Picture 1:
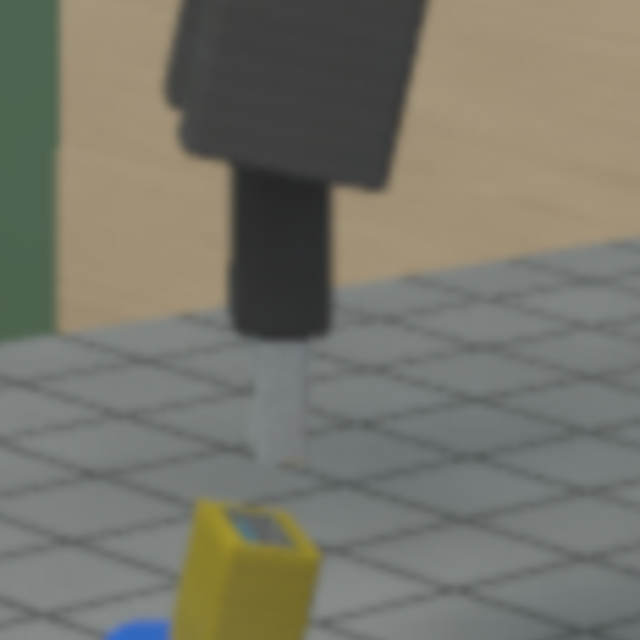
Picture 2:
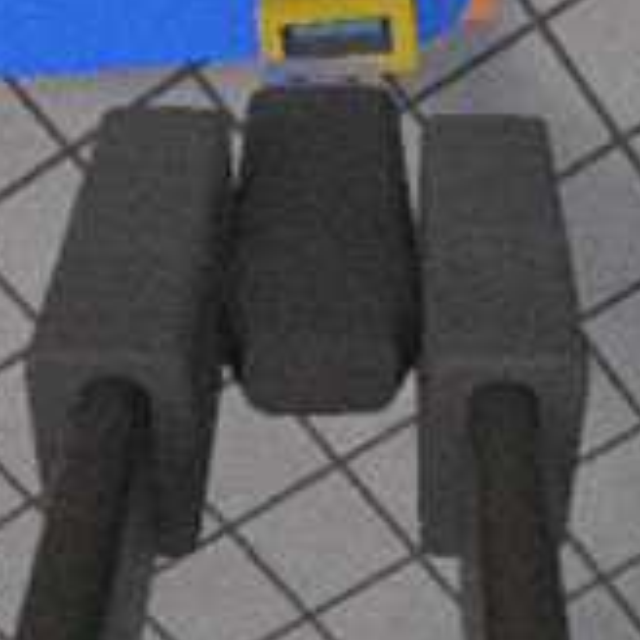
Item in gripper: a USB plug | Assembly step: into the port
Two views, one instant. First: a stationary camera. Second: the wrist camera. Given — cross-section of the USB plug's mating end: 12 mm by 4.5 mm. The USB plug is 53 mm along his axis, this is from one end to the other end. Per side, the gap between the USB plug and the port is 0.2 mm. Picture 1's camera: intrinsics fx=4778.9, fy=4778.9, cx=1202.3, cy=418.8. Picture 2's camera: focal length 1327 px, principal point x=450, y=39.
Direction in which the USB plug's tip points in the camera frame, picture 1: [-0.05, 0.98, 0.19]
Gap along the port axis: 8.0 mm
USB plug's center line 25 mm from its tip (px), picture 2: x=322, y=188
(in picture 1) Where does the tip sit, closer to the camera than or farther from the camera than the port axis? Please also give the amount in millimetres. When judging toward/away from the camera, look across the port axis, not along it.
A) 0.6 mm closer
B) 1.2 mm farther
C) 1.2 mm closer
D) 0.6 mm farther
C
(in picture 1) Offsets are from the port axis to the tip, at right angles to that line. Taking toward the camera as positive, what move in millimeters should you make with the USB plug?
-1.2 mm
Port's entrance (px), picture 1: x=259, y=528
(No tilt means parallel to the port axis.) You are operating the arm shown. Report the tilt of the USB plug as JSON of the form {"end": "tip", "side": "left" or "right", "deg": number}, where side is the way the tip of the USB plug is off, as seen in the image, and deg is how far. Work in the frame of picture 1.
{"end": "tip", "side": "right", "deg": 11}
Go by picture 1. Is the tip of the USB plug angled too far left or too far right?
Too far right
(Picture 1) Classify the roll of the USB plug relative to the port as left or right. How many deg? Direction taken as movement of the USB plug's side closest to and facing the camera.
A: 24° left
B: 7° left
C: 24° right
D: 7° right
B
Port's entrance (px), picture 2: x=337, y=39
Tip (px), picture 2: x=323, y=79
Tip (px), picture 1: x=277, y=451
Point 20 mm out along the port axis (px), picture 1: x=303, y=328
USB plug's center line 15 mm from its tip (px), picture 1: x=279, y=296
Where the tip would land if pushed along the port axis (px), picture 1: x=260, y=531
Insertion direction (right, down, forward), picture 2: [-0.04, -0.52, 0.85]
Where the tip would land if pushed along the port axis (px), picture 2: x=326, y=39
